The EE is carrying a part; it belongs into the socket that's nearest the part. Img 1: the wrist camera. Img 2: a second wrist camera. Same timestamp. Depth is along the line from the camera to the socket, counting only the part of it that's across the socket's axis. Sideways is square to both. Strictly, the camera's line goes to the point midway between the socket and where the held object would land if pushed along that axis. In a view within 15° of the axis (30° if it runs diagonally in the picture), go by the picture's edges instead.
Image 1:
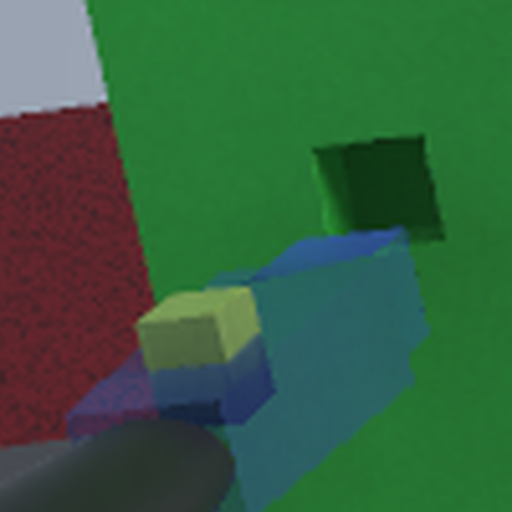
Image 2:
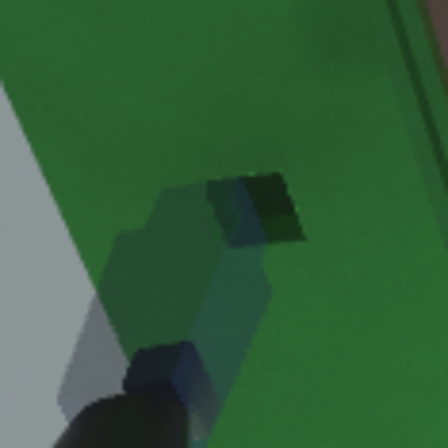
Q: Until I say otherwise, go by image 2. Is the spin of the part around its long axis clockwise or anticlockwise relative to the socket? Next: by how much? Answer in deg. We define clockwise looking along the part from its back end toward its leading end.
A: Anticlockwise, 1.3°

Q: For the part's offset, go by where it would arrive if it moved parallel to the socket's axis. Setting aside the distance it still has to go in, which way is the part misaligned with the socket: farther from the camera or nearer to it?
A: Nearer

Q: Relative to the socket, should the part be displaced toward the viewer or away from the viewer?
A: Away from the viewer

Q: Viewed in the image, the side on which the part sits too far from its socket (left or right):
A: Left

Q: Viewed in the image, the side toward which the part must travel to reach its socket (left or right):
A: Right

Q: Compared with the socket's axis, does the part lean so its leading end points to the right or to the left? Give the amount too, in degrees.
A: Left, 3.3°

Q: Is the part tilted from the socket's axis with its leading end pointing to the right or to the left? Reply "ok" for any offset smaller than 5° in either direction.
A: ok

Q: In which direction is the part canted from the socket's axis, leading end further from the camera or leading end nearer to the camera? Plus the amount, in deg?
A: Further, 2.7°

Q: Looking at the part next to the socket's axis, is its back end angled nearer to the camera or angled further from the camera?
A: Nearer
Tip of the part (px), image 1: [366, 284]
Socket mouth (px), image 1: [378, 196]
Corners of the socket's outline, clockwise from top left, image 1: [311, 149], [421, 136], [443, 243], [334, 255]
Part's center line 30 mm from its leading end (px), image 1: [176, 452]
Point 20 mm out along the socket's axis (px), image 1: [285, 287]
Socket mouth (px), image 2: [254, 211]
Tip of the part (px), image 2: [216, 213]
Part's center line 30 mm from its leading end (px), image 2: [138, 406]
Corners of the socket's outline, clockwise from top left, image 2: [203, 182], [281, 173], [305, 239], [229, 248]
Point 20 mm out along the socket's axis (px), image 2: [195, 329]
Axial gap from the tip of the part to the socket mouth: 6.9 mm
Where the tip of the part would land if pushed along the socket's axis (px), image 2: [236, 175]
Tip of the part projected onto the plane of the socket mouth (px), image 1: [395, 253]
